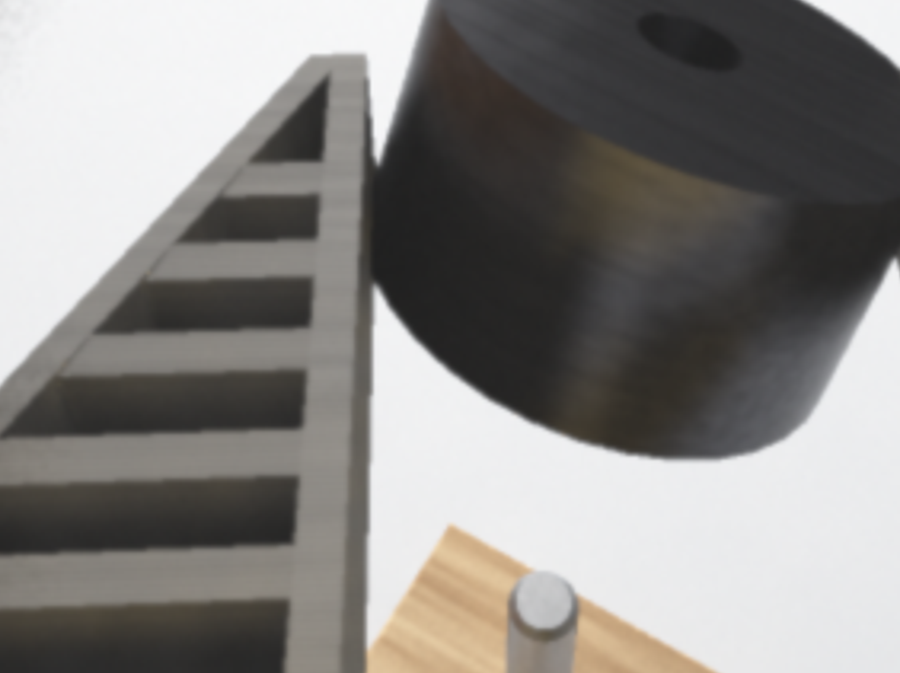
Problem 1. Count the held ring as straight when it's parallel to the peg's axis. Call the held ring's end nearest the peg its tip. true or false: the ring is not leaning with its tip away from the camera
true
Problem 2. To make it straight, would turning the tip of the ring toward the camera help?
No
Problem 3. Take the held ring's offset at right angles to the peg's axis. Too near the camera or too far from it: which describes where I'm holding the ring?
Too far from it.
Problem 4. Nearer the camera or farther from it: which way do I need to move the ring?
Nearer the camera.
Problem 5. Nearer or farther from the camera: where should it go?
nearer
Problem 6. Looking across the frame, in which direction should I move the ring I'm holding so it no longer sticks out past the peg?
To the left.
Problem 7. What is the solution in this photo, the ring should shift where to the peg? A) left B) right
A
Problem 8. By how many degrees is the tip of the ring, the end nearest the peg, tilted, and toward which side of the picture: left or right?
14.2° to the left
